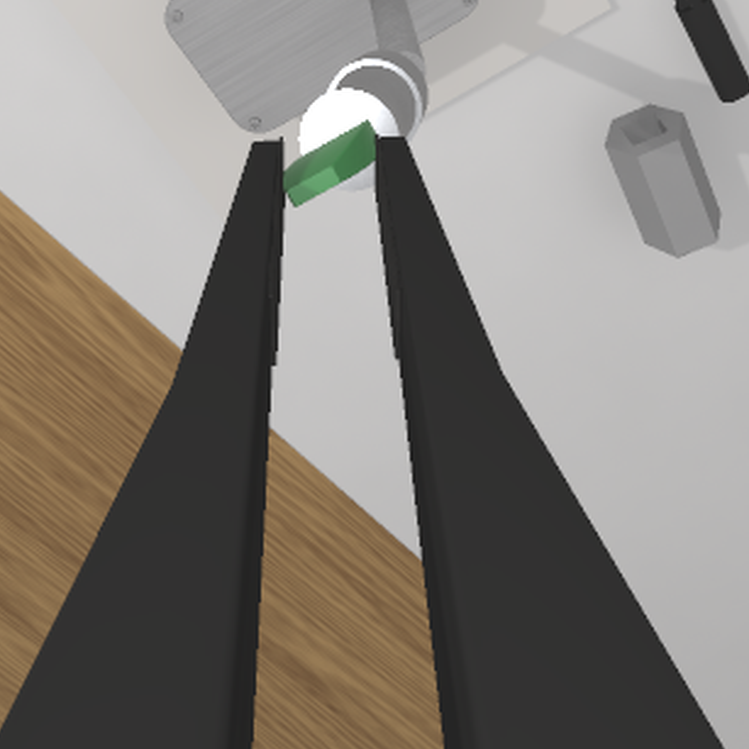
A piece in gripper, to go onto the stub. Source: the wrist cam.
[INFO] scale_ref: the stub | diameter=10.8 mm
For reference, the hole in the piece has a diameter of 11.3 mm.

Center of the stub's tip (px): (404, 71)
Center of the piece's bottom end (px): (383, 95)
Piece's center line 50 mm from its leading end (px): (343, 147)
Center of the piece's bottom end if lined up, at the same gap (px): (410, 94)
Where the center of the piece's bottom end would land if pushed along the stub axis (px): (379, 71)
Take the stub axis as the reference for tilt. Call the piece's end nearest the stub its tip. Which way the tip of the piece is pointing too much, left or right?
It points too much to the right.
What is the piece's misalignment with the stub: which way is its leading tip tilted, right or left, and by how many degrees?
Right, 9 degrees
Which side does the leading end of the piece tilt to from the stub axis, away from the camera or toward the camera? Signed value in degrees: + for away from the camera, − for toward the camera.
18
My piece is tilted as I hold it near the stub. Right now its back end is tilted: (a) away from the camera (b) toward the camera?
b
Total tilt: 20°
